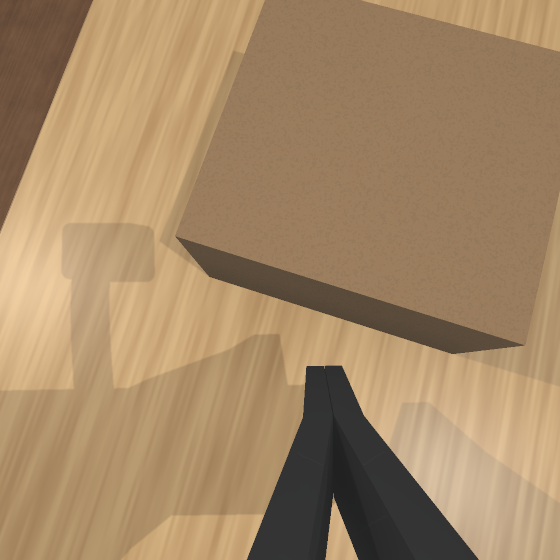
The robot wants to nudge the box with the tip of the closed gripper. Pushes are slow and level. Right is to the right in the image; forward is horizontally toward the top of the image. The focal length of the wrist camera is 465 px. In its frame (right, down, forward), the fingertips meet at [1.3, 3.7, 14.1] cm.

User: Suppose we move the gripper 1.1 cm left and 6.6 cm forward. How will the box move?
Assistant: It slides, and turns clockwise by about 25° (seen from above).

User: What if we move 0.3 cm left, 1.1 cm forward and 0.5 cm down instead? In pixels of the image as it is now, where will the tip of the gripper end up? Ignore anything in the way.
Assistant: [311, 365]
